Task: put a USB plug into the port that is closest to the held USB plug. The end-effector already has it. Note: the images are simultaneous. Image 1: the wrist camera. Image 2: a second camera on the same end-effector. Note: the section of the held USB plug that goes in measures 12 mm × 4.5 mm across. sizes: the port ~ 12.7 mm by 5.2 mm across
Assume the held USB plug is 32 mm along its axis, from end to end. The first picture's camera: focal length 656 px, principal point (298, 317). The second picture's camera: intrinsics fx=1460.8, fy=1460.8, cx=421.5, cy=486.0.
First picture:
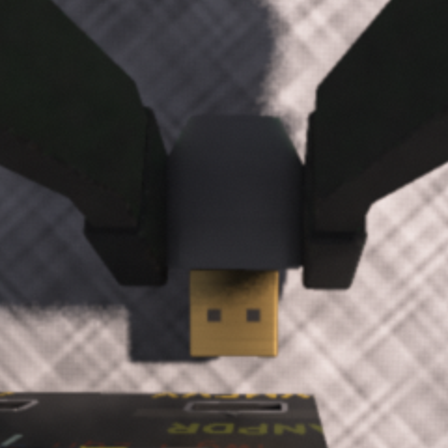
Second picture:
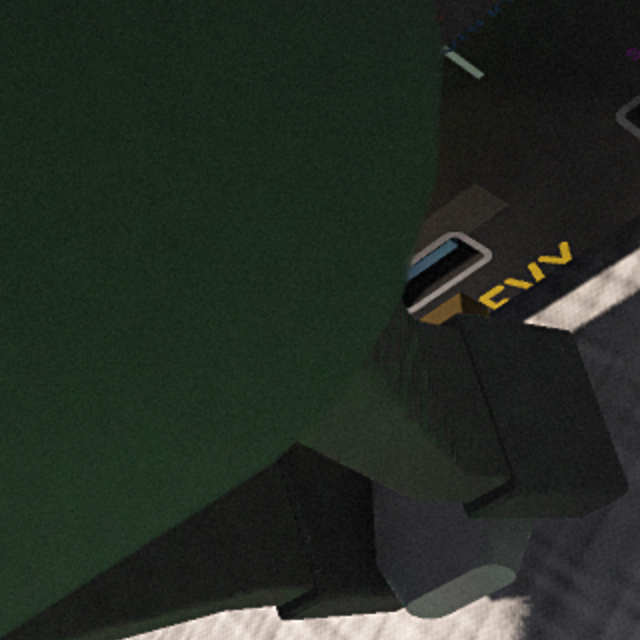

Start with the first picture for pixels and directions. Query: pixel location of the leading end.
(235, 355)
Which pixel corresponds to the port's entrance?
(236, 407)
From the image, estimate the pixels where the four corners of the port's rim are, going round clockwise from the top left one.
(194, 403), (281, 403), (281, 411), (189, 410)
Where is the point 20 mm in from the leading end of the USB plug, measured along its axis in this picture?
(235, 211)
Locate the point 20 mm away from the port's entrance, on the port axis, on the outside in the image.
(237, 265)
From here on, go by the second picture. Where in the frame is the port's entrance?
(429, 273)
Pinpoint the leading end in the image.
(435, 325)
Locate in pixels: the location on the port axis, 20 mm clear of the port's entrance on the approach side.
(442, 424)
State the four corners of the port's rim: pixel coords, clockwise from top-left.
(373, 292), (454, 234), (486, 255), (406, 310)
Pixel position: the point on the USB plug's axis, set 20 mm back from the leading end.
(449, 483)
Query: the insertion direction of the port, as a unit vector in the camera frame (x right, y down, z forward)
[-0.07, -0.85, 0.52]
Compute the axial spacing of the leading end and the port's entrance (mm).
7.4
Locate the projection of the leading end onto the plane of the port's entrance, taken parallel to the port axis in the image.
(430, 272)
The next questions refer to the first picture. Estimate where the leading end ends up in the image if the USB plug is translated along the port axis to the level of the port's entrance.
(234, 407)
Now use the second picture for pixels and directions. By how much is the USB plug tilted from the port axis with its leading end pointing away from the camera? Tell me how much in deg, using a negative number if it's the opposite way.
0
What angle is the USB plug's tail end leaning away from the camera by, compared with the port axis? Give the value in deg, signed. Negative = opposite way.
0
